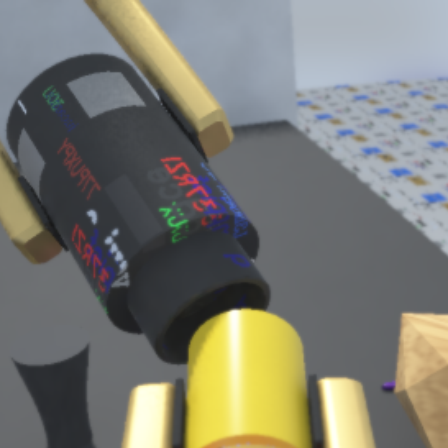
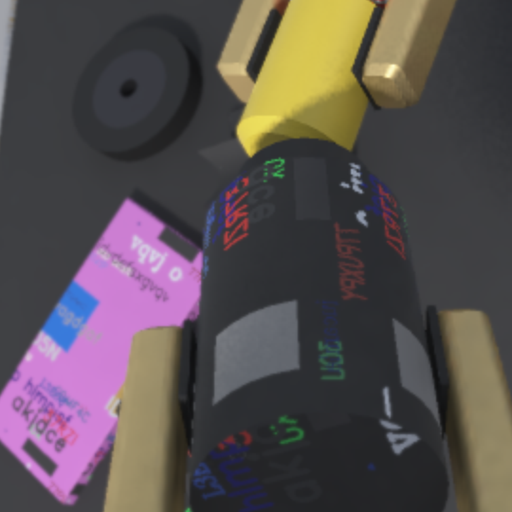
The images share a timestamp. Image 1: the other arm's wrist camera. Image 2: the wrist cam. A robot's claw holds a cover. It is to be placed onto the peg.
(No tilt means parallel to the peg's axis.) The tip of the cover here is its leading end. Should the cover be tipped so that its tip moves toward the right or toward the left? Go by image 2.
Its tip should move toward the right.
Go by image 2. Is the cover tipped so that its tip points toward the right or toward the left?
Its tip points toward the left.
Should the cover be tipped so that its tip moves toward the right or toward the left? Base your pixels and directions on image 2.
Its tip should move toward the right.
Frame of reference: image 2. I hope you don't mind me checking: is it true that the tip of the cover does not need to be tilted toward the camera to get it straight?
No
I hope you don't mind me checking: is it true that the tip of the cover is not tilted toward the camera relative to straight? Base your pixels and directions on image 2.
Yes
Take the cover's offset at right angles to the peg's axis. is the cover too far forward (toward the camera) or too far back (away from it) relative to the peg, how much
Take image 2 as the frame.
too far forward, 2.6 mm
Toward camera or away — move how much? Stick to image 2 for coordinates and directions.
2.6 mm away from the camera.
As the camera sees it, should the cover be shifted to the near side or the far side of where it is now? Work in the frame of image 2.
the far side
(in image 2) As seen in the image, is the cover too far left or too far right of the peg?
Too far right
